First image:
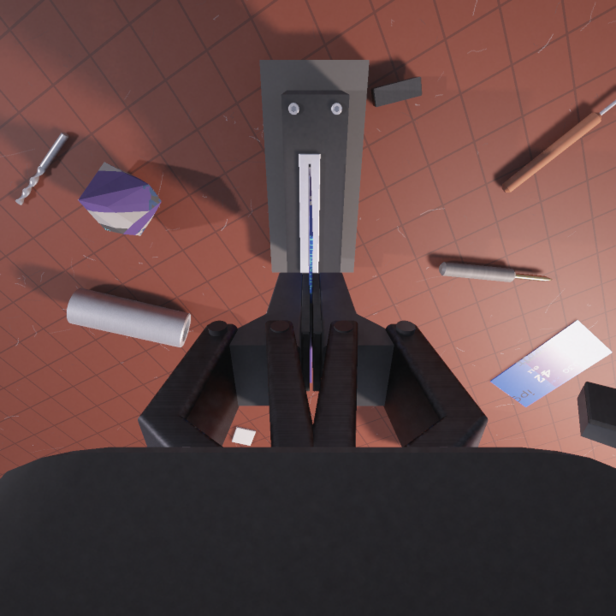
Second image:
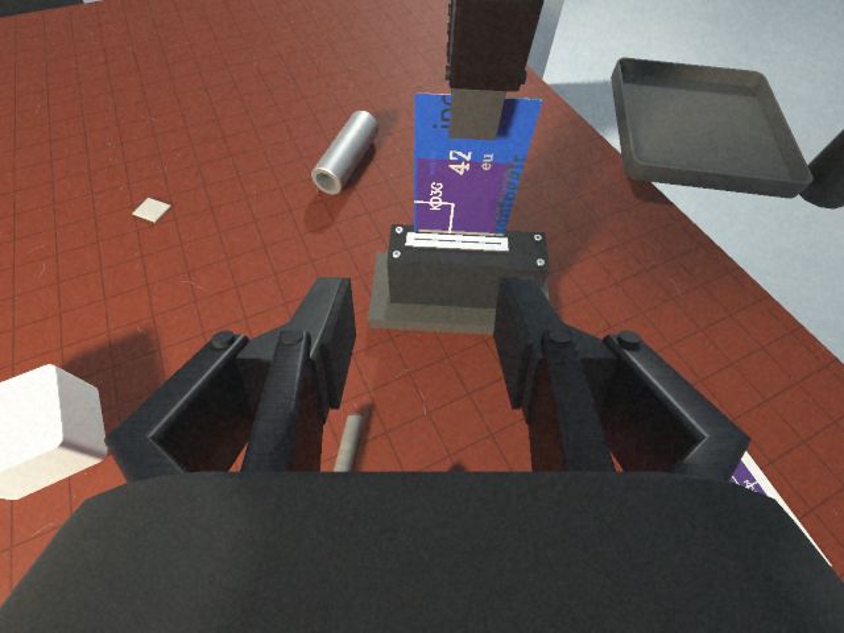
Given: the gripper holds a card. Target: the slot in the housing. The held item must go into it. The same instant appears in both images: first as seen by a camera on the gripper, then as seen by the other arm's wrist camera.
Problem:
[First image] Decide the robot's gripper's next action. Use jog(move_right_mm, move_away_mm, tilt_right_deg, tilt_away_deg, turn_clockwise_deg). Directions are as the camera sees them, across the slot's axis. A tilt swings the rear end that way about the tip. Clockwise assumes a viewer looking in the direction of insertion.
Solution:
jog(-0.1, 0.1, 0, 0, 0)
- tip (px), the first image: (309, 223)
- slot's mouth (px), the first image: (309, 218)
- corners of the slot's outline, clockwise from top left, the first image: (308, 166), (310, 166), (310, 264), (308, 264)
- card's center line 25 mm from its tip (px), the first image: (310, 242)
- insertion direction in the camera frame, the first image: [0.00, -0.54, 0.84]
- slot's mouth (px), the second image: (457, 241)
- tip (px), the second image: (458, 233)
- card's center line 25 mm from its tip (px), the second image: (463, 202)
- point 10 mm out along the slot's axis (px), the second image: (458, 230)
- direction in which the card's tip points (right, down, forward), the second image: [-0.02, 0.50, 0.87]
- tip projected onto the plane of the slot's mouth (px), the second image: (457, 241)
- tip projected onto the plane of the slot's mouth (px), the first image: (309, 218)
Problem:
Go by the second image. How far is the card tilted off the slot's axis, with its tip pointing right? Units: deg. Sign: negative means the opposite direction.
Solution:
0
